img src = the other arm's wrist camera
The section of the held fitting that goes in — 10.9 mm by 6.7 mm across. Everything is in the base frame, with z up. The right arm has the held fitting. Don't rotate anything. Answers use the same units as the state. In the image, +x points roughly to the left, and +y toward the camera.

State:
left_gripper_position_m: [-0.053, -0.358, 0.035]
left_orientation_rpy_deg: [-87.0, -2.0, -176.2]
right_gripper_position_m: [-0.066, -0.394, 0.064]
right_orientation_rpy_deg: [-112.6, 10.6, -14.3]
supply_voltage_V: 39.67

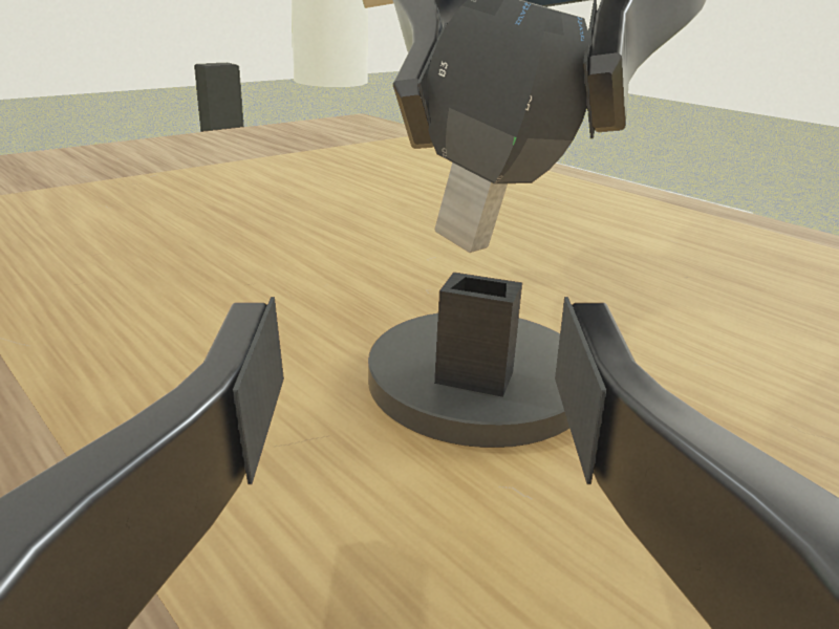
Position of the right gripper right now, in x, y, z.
[-0.066, -0.394, 0.064]
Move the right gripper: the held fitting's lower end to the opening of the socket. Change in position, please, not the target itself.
[-0.005, 0.001, -0.009]
